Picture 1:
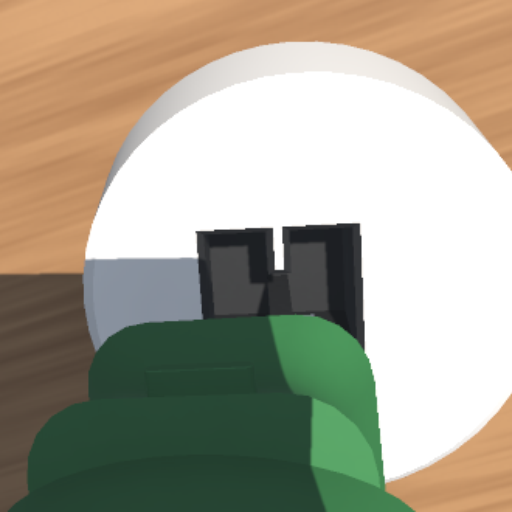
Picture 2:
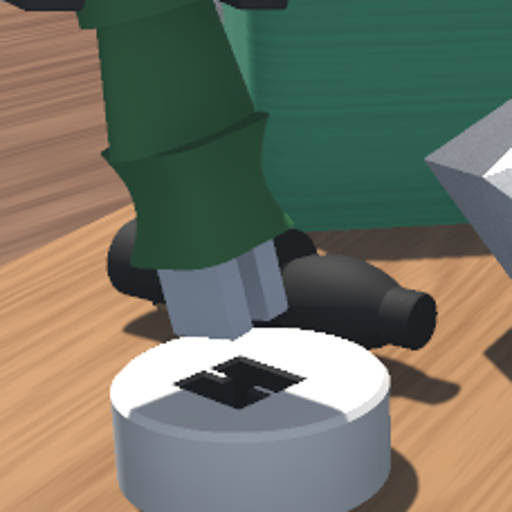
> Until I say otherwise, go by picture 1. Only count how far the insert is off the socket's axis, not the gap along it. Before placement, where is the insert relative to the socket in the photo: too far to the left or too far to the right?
It's too far to the left.

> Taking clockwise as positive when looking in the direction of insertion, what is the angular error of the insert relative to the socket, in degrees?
-3°

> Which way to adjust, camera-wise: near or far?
Near.

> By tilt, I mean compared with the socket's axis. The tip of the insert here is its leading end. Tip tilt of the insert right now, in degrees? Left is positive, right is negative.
-6°

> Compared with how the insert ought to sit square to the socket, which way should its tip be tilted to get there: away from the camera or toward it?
Toward it

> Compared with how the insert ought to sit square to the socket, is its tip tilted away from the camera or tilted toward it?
Away from the camera

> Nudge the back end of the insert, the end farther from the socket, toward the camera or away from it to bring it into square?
Away from it
